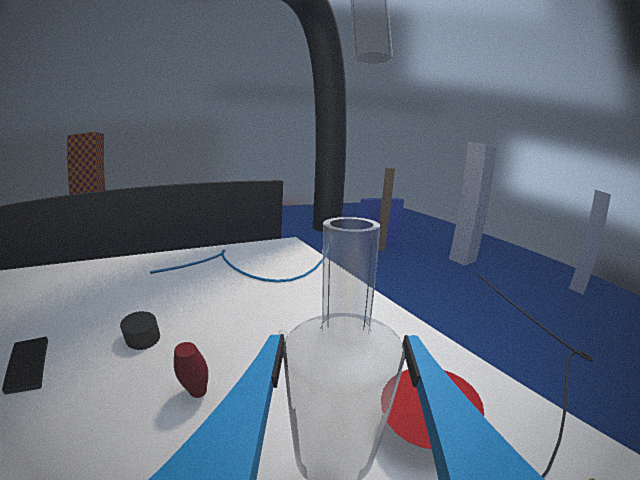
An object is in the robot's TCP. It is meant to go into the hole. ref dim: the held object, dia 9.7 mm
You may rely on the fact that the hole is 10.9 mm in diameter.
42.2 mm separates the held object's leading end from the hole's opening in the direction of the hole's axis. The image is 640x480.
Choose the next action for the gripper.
Swing the object's rear end 2° to the right, pivoting on its leading end. Shift the object 4.5 mm to the left and 2.5 mm toward the viewer. Then push it straight in.
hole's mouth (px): [351, 223]
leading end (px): [373, 57]
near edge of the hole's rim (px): [350, 229]
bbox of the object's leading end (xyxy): [353, 50, 392, 64]
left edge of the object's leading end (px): [353, 58]
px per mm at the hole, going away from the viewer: 1.0
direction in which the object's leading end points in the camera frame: [0.02, 0.96, 0.28]
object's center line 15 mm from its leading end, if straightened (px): [371, 9]
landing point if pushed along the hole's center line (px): [369, 222]
